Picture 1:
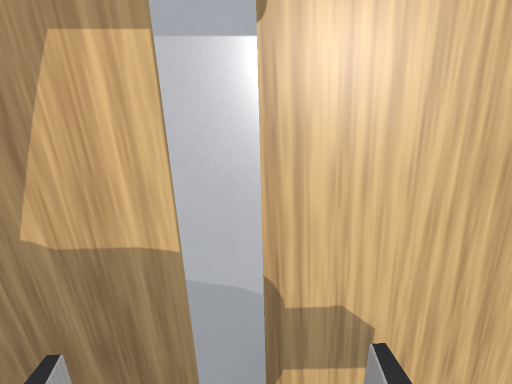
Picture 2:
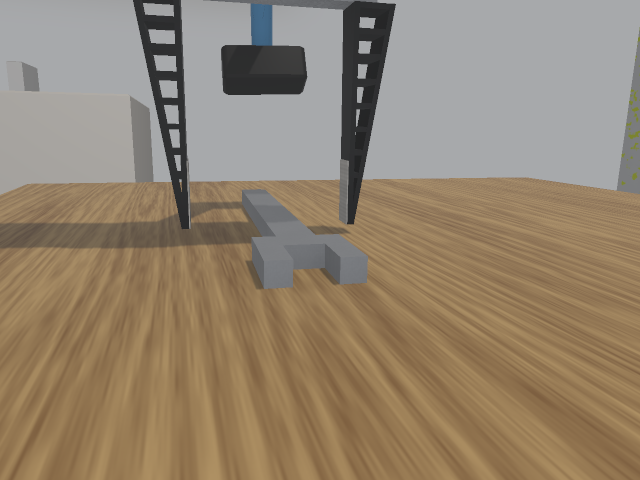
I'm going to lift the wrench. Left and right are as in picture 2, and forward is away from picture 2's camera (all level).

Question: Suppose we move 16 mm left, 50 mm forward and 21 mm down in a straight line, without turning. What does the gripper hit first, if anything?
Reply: The table
